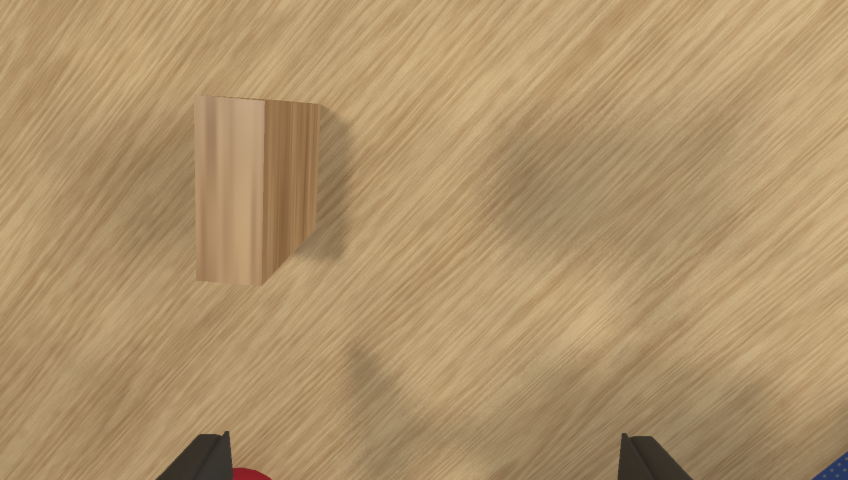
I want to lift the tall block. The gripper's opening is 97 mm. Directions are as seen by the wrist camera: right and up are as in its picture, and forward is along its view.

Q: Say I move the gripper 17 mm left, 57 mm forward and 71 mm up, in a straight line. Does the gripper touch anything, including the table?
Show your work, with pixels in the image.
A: Path of the gripper's tip: (425, 455) to (375, 190)
Height above the table: 119 mm to 46 mm
After 47 mm, a finger hits the tall block at (234, 277).
Answer: Yes.

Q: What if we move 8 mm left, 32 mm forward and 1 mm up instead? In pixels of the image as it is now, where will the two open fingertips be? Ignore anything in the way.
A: (241, 408) and (554, 409)

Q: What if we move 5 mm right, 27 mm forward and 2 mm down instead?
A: (281, 424) and (605, 425)
